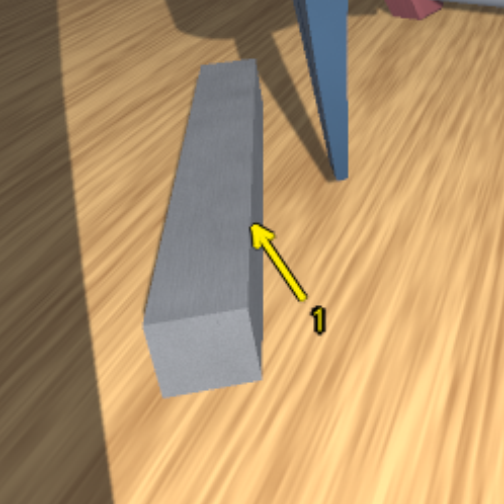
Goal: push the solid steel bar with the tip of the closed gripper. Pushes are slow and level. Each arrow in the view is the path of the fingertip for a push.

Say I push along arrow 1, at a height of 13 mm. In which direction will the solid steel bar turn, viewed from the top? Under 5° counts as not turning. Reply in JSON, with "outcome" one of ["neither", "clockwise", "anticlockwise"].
{"outcome": "neither"}
